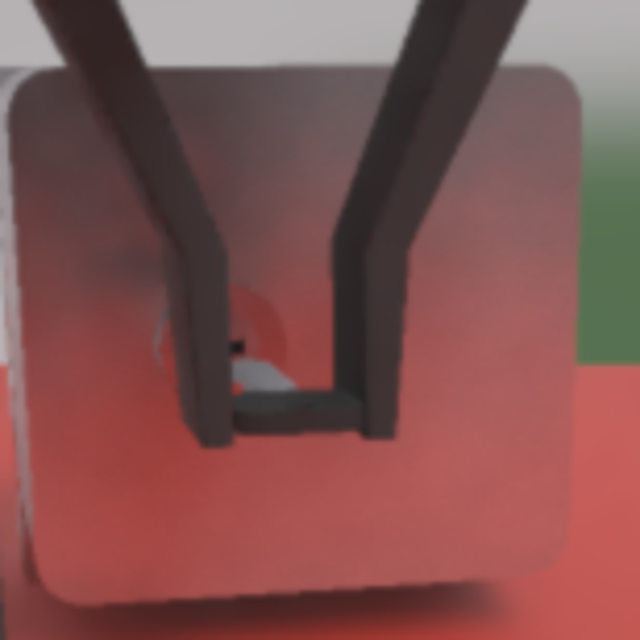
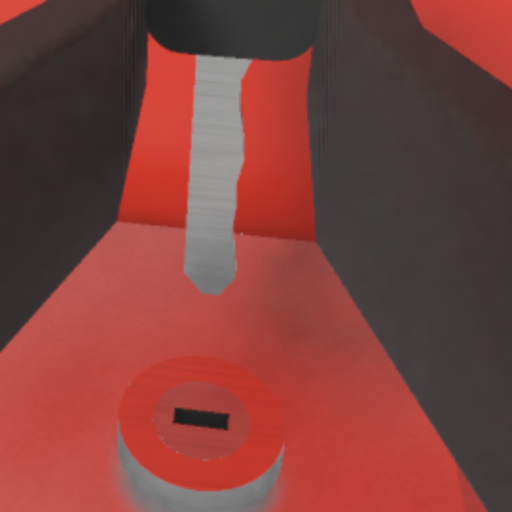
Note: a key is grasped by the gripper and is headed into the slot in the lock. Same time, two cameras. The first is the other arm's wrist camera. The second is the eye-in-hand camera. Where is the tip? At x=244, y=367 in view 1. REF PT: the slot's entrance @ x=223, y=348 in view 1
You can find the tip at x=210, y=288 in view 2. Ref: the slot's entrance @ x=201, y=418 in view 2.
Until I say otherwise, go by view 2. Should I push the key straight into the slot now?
Yes. It's lined up and straight, so slide it straight in.
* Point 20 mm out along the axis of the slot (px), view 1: x=241, y=365
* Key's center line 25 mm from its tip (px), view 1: x=270, y=392
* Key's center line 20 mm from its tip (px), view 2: x=221, y=152
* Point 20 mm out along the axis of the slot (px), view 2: x=209, y=303
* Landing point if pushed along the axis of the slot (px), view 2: x=201, y=418
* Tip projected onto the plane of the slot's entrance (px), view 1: x=223, y=348
